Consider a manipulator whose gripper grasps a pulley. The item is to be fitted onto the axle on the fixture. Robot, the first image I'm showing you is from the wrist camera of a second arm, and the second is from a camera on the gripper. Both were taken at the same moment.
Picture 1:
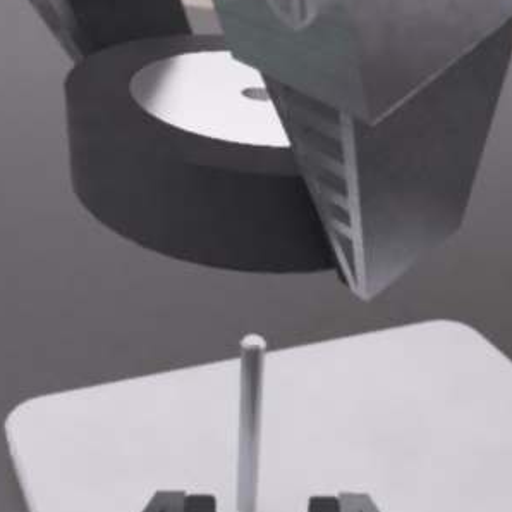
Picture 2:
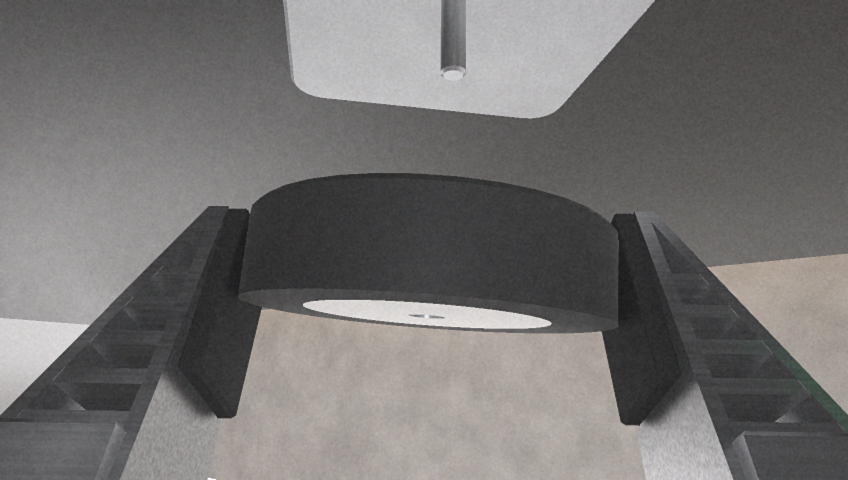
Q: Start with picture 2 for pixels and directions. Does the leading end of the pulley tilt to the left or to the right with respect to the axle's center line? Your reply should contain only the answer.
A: Right
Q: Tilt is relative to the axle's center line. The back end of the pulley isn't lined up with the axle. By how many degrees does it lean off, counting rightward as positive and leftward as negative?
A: -3°
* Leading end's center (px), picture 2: [432, 231]
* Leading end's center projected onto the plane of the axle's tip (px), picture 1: [246, 353]
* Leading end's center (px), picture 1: [252, 187]
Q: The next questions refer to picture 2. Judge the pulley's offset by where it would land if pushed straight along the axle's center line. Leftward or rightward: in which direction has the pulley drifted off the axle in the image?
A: Leftward
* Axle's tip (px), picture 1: [253, 340]
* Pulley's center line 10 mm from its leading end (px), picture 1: [259, 101]
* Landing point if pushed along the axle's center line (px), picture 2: [435, 63]
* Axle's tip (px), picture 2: [453, 75]
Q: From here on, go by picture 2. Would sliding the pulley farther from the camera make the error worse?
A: No
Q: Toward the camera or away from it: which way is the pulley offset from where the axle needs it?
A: Toward
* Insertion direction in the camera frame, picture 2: [0.02, -0.97, 0.24]
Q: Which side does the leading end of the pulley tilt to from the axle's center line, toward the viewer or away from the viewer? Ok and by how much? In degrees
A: Toward, 1°
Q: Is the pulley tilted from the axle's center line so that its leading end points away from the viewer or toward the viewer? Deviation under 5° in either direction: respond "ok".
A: ok
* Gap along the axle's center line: 24 mm
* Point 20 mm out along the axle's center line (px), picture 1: [259, 205]
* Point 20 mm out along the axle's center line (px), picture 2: [452, 209]
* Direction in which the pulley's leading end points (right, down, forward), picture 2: [0.08, -0.97, 0.22]
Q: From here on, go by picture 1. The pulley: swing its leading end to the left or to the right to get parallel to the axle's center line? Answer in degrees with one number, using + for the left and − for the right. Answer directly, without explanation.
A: -3
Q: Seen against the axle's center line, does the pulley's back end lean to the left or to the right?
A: Right
